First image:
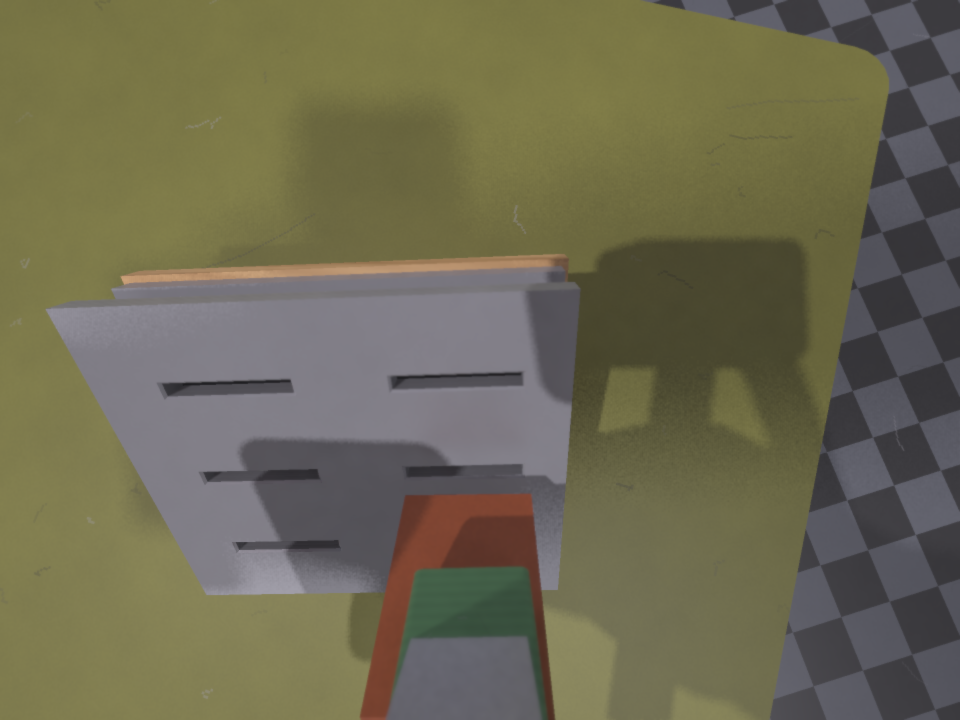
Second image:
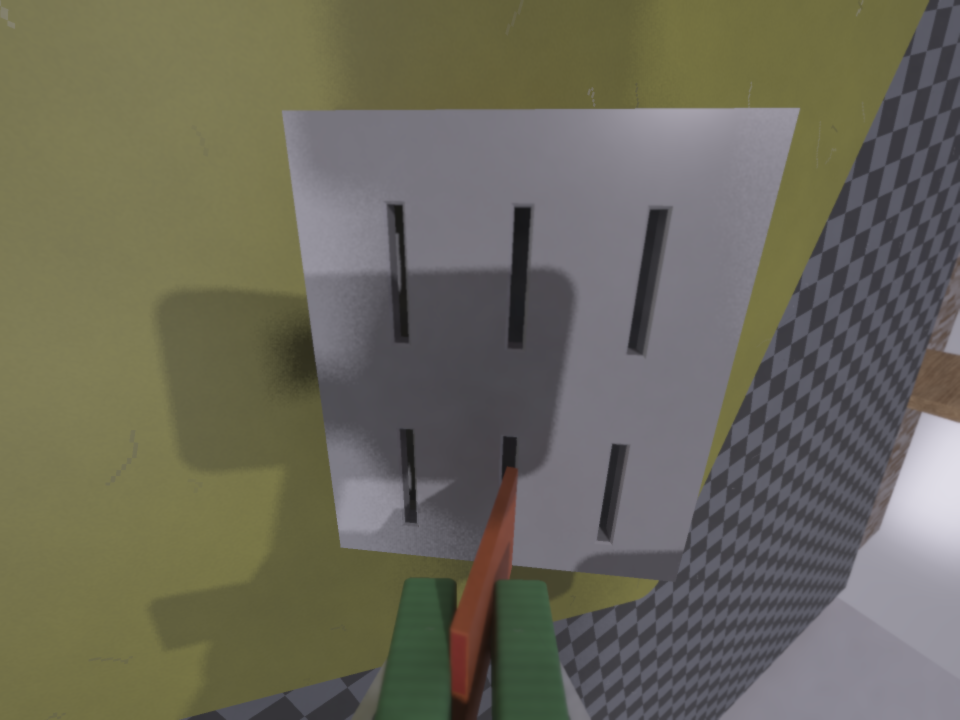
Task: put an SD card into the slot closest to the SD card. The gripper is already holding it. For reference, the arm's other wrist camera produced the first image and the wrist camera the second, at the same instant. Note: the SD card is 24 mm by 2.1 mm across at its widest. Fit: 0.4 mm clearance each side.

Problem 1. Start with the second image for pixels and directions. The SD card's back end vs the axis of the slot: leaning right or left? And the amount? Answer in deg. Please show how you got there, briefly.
Leading end at (509, 519)
30 mm back along its center line: (463, 685)
If it were straight, that would be at (502, 696)
The difference has a component of 39.3 px left
At about 8.11 px/mm, that's 39.3 / 8.11 = 4.8 mm
Its back end leans asin(4.8 / 30) = 9° that way, so its leading end points right
Final answer: Left, 9°
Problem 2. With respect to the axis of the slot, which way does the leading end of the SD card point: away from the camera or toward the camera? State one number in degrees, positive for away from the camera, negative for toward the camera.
1
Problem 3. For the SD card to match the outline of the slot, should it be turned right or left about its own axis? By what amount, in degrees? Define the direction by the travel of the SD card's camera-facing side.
0°
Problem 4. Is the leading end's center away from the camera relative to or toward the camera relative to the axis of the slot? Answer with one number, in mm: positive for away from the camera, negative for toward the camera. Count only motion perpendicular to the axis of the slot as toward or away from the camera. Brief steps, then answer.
The second image: leading end at (509, 519), slot at (507, 488)
The first image: leading end at (468, 497), slot at (464, 472)
Let g be the gap along the axis, d the offset away from the second image's camera, and s the offset to the right in the second image
s ≈ 0.8 mm
In the second image it looks 5.7 mm out along the axis: 0.62 g + 0.78 d - 0.01 s = 5.7
In the first image it looks 1.1 mm across the axis (right is positive): 0.99 d - 0.12 s = 1.1
Solving: g = 7.7 mm, d = 1.2 mm
Final answer: 1.2
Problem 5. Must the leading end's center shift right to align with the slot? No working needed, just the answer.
No
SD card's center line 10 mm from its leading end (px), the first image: (465, 548)
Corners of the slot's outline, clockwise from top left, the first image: (404, 468), (522, 465), (522, 476), (406, 478)
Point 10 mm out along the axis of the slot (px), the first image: (461, 509)
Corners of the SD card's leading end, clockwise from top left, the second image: (507, 466), (518, 467), (511, 567), (501, 564)
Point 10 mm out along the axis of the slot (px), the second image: (505, 522)
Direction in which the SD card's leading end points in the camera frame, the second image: [0.26, -0.31, 0.91]
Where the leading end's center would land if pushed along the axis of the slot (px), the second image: (510, 493)
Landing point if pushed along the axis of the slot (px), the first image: (469, 469)
